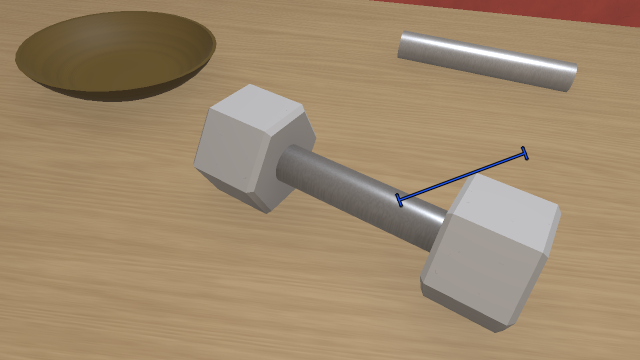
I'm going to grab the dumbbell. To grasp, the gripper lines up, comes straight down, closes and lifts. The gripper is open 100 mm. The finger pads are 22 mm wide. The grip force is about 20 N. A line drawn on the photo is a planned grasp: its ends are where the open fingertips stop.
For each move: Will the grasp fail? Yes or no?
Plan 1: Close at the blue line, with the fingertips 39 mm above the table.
Yes
